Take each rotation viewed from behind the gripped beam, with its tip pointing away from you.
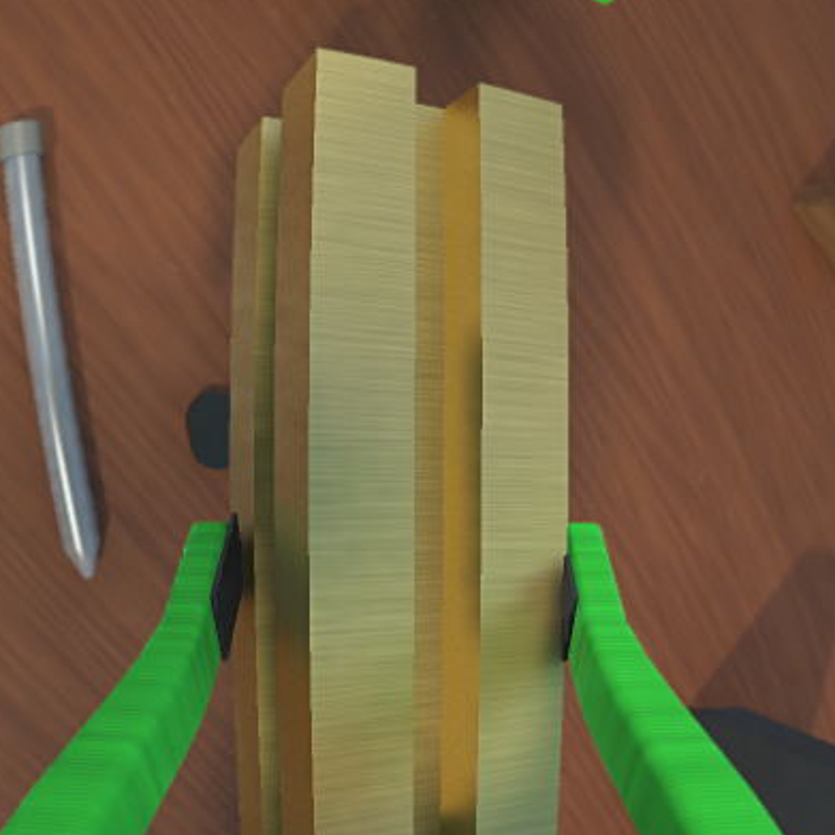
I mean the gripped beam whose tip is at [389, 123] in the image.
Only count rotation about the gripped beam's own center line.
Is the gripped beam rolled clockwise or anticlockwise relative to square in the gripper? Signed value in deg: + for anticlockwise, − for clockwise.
-26.0
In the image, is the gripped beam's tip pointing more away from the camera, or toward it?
Away
